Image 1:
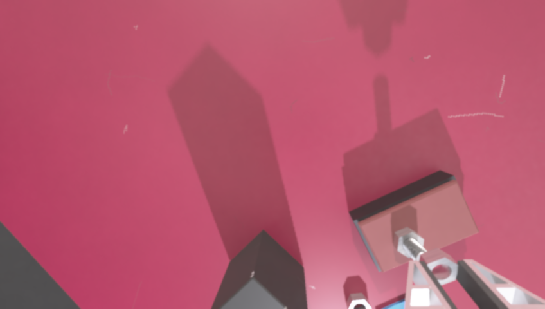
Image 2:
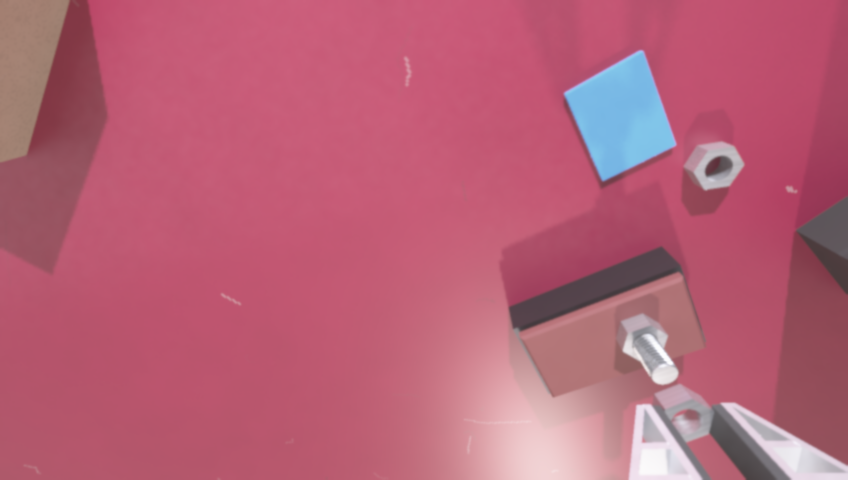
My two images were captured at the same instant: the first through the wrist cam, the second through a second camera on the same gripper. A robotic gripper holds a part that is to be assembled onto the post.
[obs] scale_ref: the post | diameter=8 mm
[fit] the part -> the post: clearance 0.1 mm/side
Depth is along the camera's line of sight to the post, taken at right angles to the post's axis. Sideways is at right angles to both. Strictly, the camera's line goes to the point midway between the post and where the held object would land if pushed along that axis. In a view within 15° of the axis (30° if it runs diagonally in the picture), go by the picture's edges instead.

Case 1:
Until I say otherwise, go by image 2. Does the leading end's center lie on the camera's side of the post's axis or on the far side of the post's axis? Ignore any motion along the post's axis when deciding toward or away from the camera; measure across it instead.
far side
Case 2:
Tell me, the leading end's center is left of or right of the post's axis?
left
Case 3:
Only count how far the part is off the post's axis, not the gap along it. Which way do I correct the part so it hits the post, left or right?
right
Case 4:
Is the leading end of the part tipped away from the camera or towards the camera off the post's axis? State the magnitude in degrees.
away, 7°
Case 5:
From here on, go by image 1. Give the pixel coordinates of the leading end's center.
(433, 261)
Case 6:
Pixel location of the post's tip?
(424, 259)
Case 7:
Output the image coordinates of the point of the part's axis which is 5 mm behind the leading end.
(439, 269)
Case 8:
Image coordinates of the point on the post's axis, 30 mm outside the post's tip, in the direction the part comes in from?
(463, 303)
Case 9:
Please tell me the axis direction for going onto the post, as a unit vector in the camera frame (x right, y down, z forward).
[0.06, -0.16, 0.99]
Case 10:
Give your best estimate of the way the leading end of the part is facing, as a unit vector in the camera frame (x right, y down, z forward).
[0.06, -0.30, 0.95]
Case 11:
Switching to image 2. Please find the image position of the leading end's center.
(674, 405)
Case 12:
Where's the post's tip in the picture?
(665, 375)
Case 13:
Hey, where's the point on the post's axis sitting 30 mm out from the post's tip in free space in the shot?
(722, 466)
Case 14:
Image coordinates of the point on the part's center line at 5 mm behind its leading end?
(683, 417)
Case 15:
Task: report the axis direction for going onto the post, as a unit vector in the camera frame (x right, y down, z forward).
[0.06, -0.43, 0.90]
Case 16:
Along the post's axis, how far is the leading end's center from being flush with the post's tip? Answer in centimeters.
0.8 cm
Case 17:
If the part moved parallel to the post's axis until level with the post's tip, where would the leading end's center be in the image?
(662, 384)
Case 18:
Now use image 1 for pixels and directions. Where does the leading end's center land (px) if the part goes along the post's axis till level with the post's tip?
(424, 252)
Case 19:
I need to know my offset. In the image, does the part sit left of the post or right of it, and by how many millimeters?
Right of it, 3 mm
